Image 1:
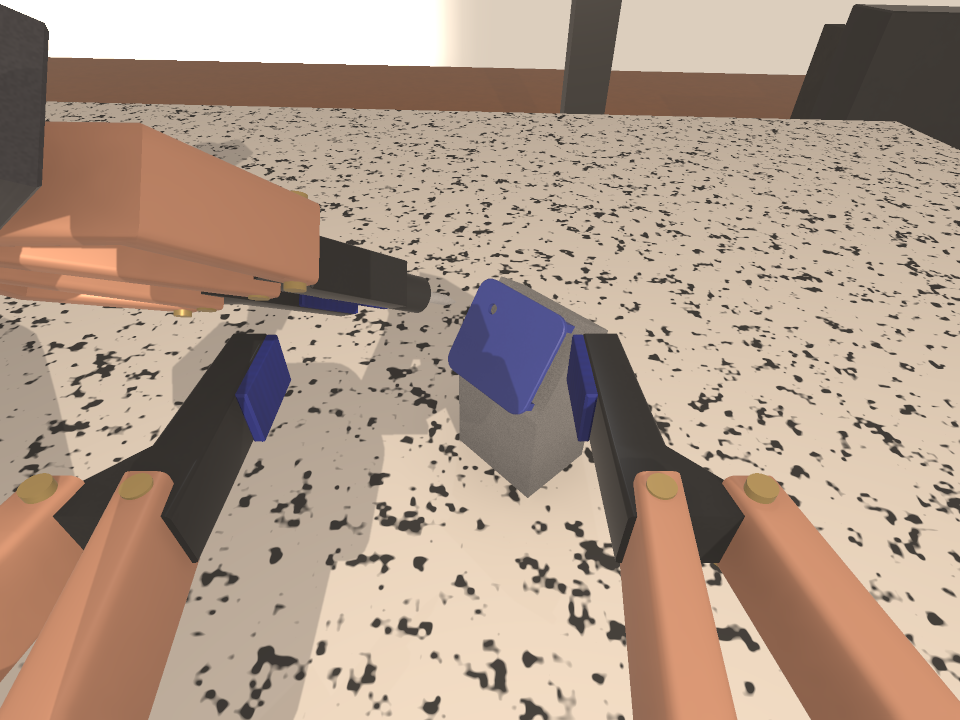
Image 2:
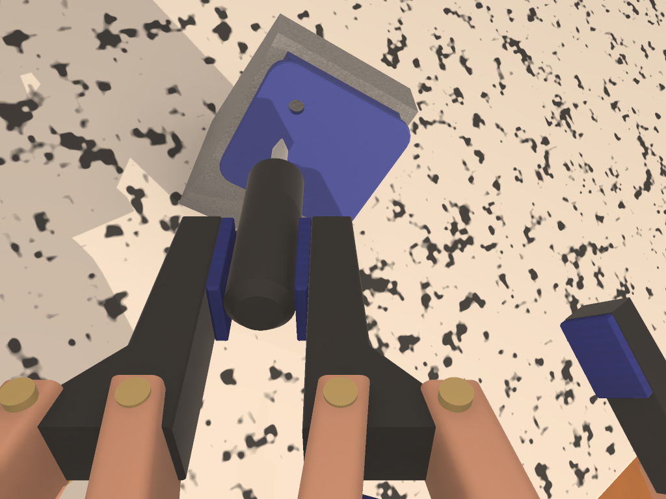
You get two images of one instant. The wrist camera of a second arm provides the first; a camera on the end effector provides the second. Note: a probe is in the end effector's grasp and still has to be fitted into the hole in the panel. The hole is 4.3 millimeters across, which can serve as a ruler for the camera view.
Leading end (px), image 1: [455, 302]
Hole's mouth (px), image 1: [492, 308]
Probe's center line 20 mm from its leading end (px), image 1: [415, 294]
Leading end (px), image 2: [281, 139]
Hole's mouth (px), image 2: [296, 107]
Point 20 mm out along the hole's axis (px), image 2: [295, 142]
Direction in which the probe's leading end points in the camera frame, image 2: [0.00, -0.64, 0.77]
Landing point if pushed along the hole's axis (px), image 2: [283, 107]
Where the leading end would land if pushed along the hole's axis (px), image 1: [485, 309]

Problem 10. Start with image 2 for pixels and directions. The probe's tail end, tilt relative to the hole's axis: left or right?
Left

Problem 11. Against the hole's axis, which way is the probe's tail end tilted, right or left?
Left

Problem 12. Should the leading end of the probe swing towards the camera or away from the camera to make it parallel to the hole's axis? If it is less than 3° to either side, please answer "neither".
neither

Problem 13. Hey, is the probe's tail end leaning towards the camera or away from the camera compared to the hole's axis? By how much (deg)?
Away, 2°
